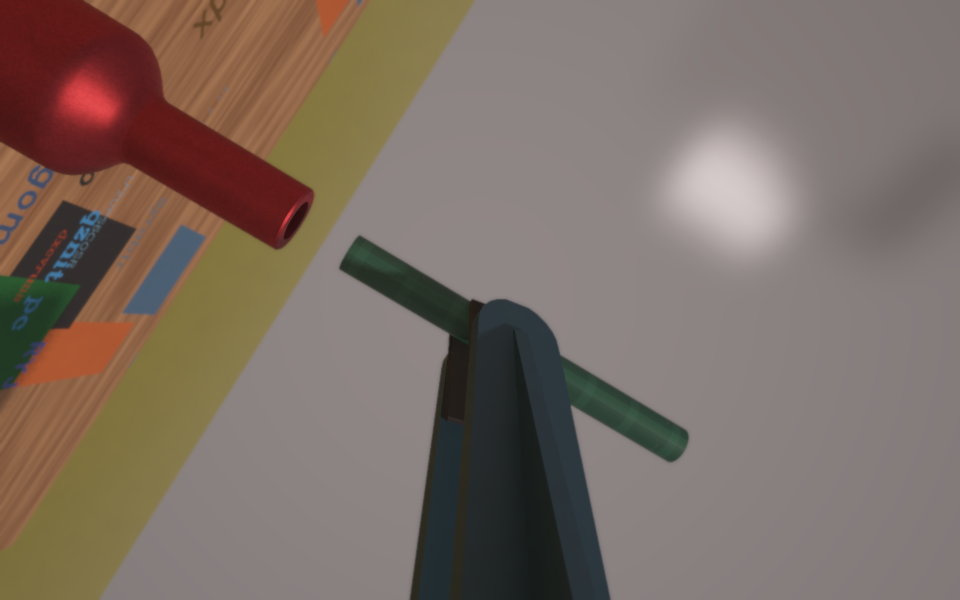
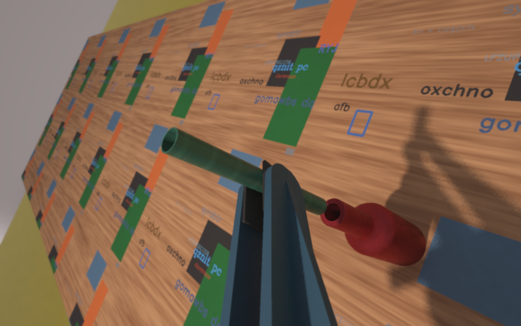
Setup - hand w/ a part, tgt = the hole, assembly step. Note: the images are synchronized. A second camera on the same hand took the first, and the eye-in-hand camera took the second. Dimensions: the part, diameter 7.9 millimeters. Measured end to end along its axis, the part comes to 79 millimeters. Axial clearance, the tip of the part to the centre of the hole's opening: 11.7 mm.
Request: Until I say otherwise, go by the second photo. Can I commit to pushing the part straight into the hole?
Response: Yes. It's lined up and straight, so slide it straight in.
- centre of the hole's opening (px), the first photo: (296, 220)
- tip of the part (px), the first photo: (349, 252)
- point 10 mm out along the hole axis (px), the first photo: (341, 247)
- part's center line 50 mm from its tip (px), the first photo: (562, 378)
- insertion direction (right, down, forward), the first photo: [-0.85, -0.51, -0.12]
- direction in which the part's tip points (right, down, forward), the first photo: [-0.85, -0.51, -0.12]
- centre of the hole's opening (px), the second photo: (332, 212)
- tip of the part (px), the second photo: (319, 206)
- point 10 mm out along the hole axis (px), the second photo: (321, 207)
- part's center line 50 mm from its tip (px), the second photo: (241, 172)
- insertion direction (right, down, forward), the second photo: [0.66, 0.33, 0.68]
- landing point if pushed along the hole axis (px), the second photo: (332, 212)
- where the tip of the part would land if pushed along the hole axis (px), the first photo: (296, 220)
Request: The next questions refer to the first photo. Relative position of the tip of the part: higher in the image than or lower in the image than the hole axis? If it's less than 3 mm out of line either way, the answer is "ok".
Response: ok
